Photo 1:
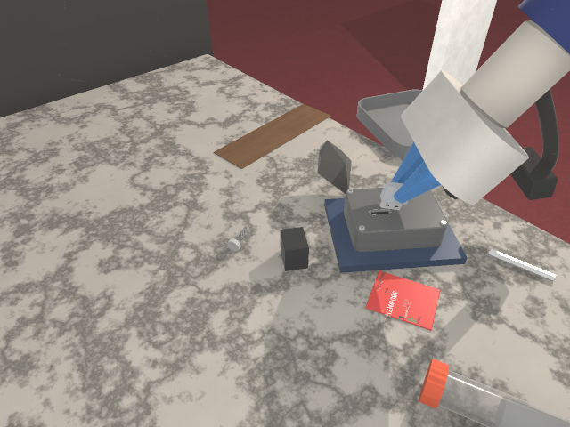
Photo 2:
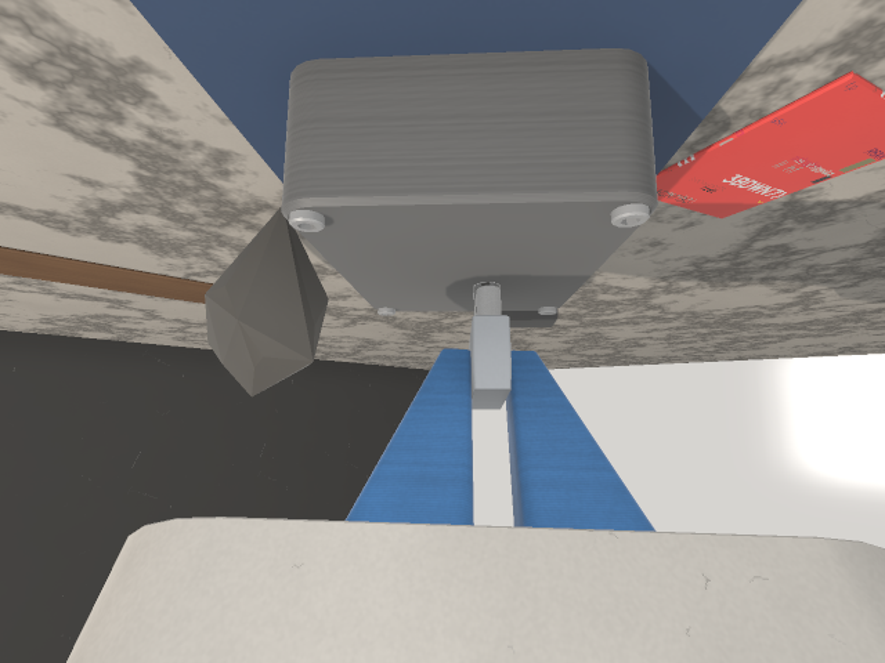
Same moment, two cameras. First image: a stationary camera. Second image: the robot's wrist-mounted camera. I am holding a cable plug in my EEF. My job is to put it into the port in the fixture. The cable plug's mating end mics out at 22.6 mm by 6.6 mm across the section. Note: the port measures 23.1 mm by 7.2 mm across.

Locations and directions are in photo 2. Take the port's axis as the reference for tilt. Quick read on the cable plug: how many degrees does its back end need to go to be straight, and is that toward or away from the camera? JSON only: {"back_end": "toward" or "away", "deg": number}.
{"back_end": "away", "deg": 12}
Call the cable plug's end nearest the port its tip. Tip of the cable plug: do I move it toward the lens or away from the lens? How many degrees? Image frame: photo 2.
Toward the lens, 12°
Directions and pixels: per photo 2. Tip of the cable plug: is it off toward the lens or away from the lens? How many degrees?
Away from the lens, 12°
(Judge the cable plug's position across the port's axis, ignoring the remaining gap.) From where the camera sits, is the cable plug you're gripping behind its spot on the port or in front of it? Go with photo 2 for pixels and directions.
In front
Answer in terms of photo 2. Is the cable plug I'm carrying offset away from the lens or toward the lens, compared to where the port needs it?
It's offset toward the lens.
